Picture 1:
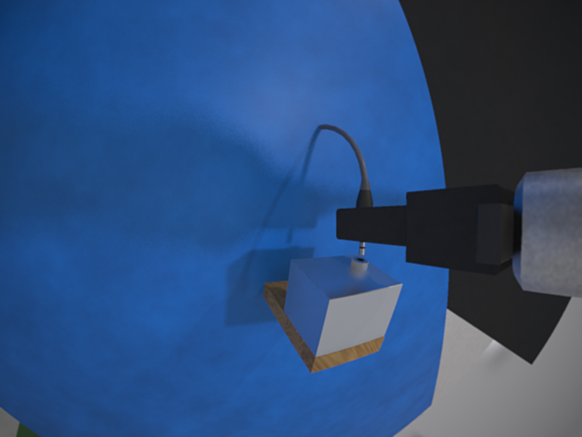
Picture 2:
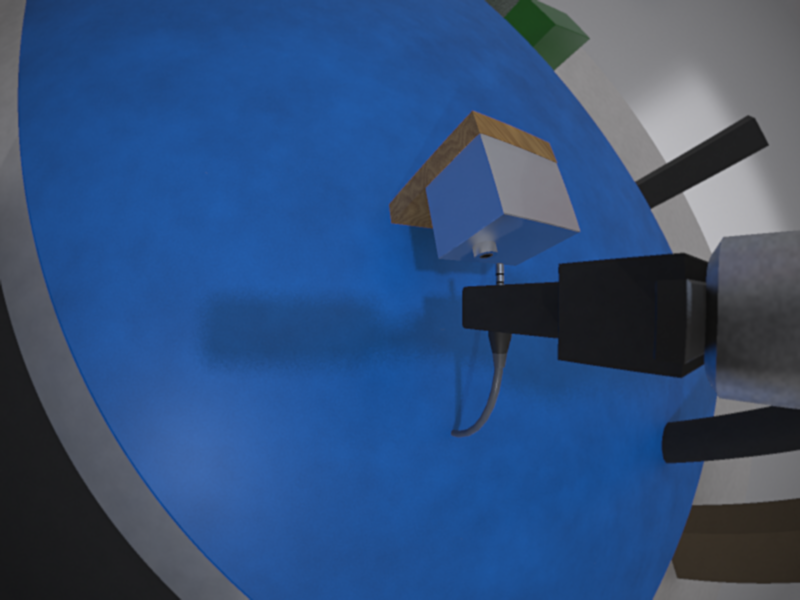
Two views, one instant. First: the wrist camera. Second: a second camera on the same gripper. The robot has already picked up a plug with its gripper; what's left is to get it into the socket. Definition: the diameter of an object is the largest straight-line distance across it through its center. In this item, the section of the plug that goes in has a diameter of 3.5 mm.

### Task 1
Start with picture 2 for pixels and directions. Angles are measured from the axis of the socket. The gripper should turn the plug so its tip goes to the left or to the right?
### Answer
So the tip goes to the left.
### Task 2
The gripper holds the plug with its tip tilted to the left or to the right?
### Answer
The tip is tilted to the right.
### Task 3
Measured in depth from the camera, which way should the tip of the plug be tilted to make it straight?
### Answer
Away from the camera
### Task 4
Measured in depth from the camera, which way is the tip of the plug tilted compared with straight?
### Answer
Toward the camera
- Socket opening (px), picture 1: (360, 259)
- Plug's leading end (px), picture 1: (361, 255)
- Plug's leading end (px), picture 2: (499, 263)
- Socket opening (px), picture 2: (486, 255)
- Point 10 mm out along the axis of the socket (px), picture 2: (490, 277)
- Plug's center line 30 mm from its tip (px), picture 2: (500, 334)
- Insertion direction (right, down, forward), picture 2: [-0.13, -0.96, 0.26]
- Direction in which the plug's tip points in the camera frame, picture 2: [0.01, -1.00, 0.05]
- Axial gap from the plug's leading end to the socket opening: 4.6 mm
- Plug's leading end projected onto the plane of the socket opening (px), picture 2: (497, 253)
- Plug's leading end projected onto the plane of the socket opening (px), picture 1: (360, 262)
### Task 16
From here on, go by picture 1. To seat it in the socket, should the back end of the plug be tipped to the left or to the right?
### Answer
right
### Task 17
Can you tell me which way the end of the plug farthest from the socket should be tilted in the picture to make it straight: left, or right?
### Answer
Right
